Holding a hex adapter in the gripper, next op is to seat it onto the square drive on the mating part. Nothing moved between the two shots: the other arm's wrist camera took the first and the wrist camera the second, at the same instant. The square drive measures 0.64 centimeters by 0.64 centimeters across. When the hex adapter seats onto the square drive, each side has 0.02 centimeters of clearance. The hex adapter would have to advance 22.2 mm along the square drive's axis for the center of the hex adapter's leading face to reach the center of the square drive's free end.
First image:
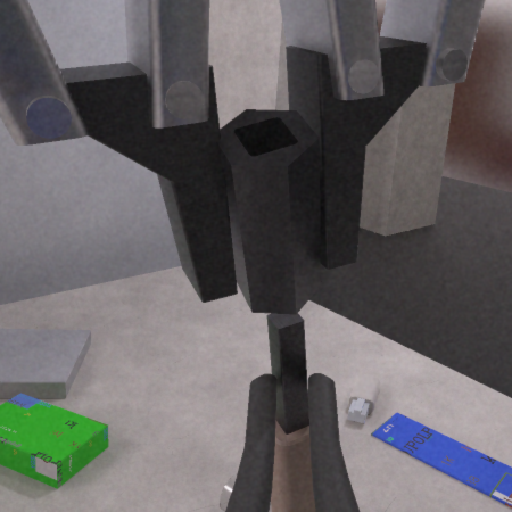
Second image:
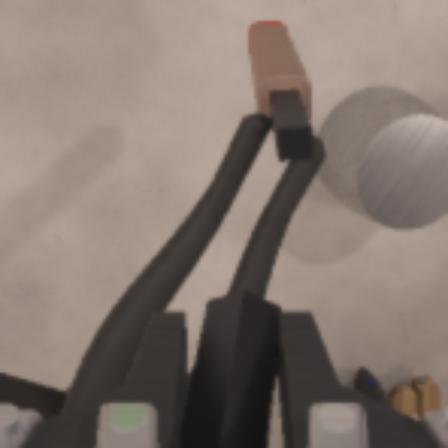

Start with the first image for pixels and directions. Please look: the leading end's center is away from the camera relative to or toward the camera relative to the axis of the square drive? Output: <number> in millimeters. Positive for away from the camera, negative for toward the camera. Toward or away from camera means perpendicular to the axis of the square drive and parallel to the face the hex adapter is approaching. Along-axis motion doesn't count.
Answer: -24.6
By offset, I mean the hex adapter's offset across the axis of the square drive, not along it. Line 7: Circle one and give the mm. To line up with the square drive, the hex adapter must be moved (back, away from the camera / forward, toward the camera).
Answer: Back, away from the camera, 24.6 mm
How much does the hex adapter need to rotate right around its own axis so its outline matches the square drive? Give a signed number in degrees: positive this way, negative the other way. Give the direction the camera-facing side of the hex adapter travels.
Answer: 3
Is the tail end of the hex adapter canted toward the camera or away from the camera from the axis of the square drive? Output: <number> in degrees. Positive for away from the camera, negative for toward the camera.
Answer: -21
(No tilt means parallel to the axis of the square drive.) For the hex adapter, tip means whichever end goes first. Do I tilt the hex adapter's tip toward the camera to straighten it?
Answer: Yes.
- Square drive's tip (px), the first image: x=285, y=317
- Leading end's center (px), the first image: x=278, y=284
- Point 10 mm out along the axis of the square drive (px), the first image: x=282, y=277
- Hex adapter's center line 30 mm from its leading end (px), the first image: x=265, y=139
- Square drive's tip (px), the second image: x=295, y=144
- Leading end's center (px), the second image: x=244, y=315
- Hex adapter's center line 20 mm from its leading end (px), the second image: x=228, y=420
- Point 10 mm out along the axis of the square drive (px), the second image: x=300, y=162
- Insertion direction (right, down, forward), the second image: [0.00, -0.45, 0.89]
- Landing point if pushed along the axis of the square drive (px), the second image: x=242, y=256
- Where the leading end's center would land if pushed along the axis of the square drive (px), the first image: x=286, y=392
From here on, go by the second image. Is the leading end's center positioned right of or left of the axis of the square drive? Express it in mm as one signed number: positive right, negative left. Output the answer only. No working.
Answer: -12.3
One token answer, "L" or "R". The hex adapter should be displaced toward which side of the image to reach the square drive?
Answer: R
